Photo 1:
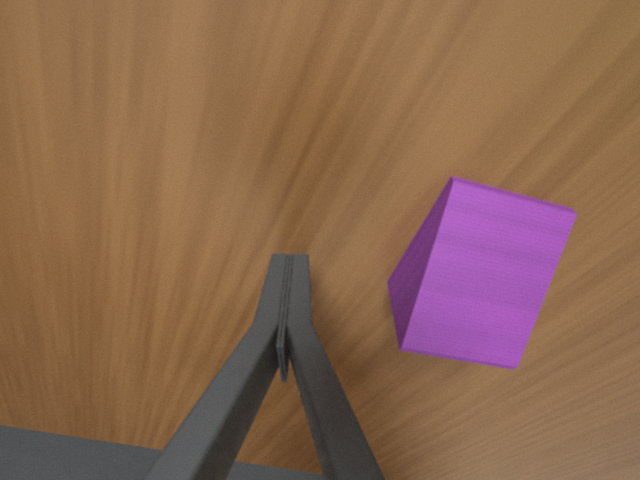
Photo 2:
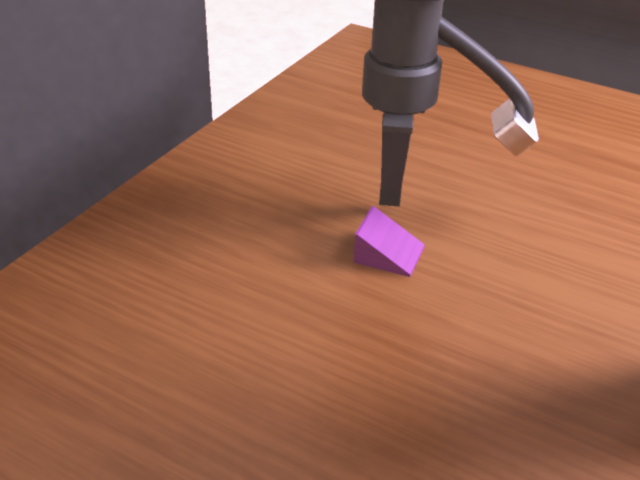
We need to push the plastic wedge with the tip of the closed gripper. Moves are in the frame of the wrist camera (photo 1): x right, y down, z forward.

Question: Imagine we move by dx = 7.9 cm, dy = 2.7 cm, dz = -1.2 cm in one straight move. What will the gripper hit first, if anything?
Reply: The plastic wedge

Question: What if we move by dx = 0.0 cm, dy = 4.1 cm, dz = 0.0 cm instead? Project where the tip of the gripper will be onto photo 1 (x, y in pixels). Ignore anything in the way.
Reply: (291, 396)

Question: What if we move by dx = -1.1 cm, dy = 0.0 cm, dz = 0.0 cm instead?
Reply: (259, 273)
